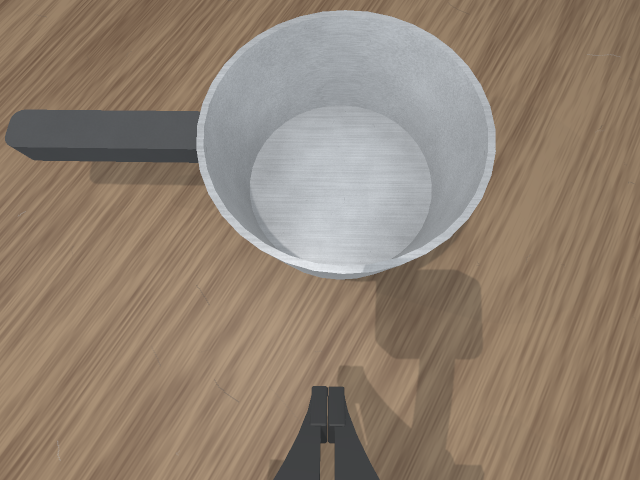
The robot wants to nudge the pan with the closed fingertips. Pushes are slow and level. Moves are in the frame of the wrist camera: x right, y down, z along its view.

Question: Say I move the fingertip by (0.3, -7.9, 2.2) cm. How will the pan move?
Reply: It slides along with almost no turn.

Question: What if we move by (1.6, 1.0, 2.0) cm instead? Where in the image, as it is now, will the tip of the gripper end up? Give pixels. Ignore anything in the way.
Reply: (361, 396)

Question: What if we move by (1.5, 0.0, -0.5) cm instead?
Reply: (366, 400)

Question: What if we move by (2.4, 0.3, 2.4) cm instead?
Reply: (377, 379)

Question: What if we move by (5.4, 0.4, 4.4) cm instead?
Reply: (427, 366)
